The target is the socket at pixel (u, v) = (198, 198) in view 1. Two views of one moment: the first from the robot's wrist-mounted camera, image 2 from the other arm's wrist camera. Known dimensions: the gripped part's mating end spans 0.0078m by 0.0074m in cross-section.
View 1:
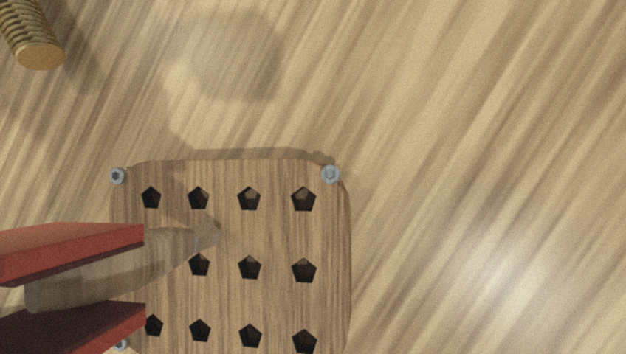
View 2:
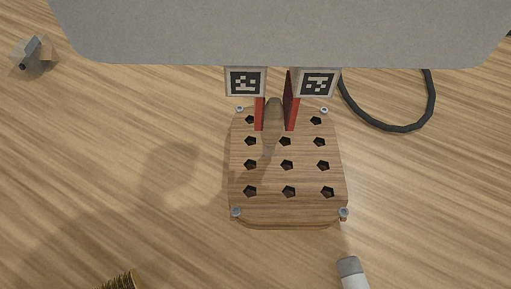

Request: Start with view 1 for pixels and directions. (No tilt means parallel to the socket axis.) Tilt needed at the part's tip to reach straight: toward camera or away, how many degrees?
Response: Away, 3°

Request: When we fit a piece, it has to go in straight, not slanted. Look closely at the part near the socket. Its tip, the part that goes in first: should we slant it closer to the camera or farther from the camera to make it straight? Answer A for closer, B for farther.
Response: B

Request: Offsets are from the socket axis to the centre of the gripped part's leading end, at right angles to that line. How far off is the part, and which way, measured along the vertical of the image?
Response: 12.7 mm toward the bottom

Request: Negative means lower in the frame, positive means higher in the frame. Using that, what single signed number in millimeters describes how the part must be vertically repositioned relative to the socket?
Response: +12.7 mm

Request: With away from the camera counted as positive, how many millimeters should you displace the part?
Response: 3.7 mm

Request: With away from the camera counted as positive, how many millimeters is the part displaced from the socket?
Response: -3.7 mm

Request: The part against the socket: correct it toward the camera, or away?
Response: away
